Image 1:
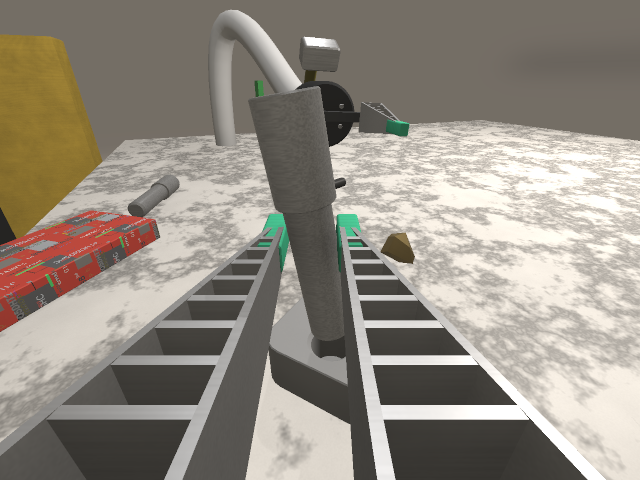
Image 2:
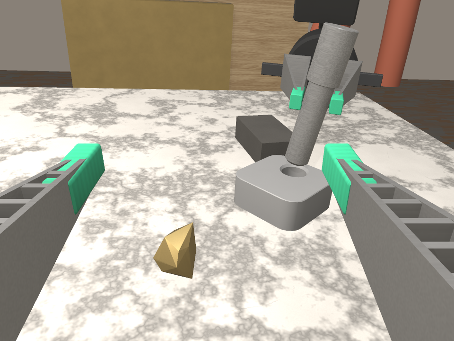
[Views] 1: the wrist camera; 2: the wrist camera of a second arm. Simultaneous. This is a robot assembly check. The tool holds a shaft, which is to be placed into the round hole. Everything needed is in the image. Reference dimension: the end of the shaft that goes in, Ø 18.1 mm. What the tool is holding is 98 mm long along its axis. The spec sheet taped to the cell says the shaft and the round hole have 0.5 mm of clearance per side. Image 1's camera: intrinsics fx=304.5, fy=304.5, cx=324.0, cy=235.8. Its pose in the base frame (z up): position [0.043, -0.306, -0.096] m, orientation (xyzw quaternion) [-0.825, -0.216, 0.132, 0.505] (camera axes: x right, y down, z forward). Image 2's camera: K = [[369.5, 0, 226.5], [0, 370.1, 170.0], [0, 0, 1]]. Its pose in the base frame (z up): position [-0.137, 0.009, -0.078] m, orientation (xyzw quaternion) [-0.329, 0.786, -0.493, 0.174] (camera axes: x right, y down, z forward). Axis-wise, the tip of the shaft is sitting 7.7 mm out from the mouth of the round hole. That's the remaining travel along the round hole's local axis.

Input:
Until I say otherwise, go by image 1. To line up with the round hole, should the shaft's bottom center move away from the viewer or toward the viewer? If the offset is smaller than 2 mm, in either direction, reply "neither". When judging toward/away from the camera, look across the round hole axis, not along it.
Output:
neither
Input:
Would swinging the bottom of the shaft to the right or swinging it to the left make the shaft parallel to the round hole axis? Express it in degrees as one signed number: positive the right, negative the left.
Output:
-9.2
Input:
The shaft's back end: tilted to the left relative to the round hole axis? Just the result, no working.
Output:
yes
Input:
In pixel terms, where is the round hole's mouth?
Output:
x=331, y=341
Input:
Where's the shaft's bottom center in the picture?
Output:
x=331, y=328
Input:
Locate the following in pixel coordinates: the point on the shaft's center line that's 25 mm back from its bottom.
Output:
x=322, y=283
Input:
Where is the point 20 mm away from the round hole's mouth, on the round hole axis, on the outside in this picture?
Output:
x=331, y=307
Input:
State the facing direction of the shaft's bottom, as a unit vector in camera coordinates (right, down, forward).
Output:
[0.16, 0.88, 0.45]
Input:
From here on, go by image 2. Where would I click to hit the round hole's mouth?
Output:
x=294, y=170
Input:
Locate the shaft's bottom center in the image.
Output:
x=295, y=161
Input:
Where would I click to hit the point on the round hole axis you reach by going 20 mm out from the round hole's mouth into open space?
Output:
x=297, y=146
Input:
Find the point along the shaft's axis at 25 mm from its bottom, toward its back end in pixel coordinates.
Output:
x=305, y=131
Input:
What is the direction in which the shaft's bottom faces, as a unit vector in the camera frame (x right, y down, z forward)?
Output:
[-0.20, 0.85, 0.48]
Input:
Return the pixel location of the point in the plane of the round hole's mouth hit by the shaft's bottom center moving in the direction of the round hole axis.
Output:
x=294, y=170
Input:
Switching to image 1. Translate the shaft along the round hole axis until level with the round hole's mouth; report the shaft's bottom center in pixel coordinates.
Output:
x=331, y=341
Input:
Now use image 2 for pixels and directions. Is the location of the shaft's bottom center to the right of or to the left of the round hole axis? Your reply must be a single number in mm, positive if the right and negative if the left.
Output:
0.1
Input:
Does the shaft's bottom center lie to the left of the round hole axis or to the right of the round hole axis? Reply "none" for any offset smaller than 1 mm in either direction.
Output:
none
